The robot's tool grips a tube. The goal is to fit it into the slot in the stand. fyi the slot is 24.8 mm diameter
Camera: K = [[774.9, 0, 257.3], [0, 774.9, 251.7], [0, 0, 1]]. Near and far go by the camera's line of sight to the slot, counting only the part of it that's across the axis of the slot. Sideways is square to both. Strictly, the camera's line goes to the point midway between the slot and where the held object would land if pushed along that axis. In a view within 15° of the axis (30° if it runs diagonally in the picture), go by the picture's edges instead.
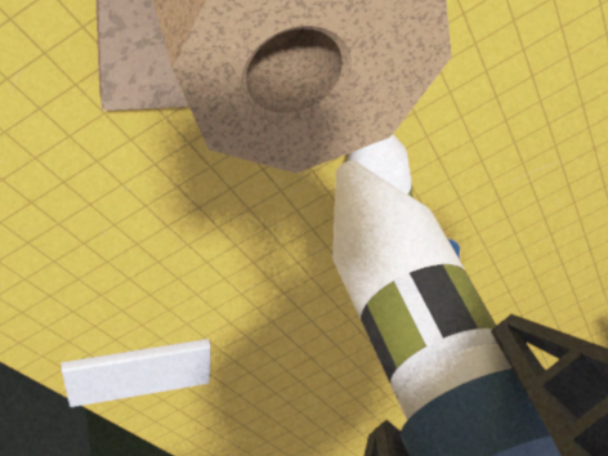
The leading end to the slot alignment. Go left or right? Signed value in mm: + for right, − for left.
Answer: -1.7
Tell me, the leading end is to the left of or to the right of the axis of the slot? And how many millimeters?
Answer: Right, 1.7 mm
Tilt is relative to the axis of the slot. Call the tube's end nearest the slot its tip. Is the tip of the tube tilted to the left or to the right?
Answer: The tip is tilted to the left.
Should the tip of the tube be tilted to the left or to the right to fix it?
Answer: The tip should be tilted to the right.
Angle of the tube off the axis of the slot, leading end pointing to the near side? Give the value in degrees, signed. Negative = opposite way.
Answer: +7.0
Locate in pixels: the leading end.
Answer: (347, 169)
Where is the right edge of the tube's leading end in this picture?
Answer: (359, 163)
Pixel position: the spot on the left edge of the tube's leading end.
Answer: (336, 175)
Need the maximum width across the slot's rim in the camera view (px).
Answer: 101 px
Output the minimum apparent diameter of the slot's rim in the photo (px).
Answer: 79 px
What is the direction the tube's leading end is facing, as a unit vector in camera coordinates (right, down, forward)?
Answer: [-0.30, -0.78, 0.55]
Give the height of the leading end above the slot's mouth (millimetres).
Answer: 35.8 mm
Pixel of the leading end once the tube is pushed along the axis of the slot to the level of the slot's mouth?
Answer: (302, 73)
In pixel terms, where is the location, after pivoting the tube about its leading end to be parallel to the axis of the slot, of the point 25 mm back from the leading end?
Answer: (387, 253)
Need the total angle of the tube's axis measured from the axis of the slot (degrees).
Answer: 7.2°
